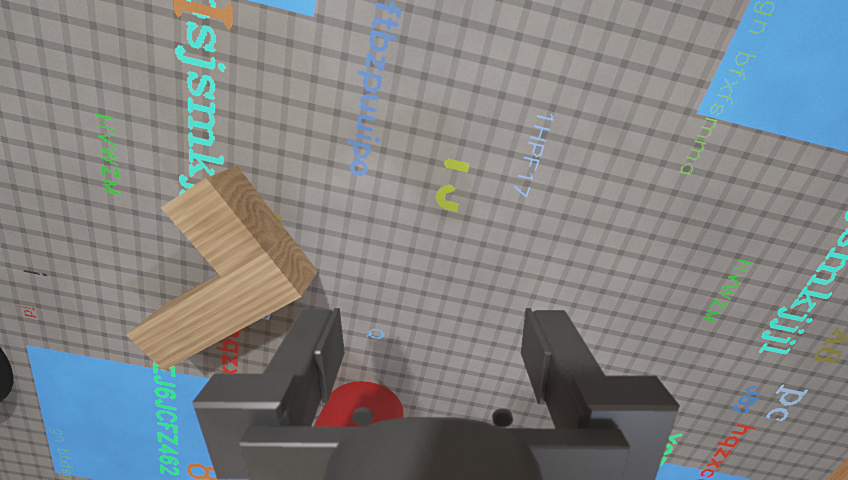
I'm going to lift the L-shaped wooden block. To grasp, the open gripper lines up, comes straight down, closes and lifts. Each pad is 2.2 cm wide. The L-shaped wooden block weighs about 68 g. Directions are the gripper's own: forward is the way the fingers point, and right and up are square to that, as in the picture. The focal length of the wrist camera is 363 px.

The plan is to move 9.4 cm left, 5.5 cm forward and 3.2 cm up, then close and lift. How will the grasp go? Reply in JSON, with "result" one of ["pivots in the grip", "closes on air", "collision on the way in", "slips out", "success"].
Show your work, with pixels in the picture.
Open fingertips: (182, 216) and (322, 215)
Their height above the table: 0.9 cm
Way in: clear.
The fingers overlap it by 2.0 cm from their tips.
Width at the pads: 3.8 cm
Once gripped, the pads press on it head-on.
Weight: about 68 g
Center of mass: (226, 278), 3.5 cm horizontally from the middle of where it's gripped
The pads can hold that.
Answer: {"result": "success"}

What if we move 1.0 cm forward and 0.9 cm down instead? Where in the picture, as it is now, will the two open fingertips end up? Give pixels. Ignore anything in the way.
(349, 334) and (515, 335)

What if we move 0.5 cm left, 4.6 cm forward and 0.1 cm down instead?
(352, 279) and (491, 279)
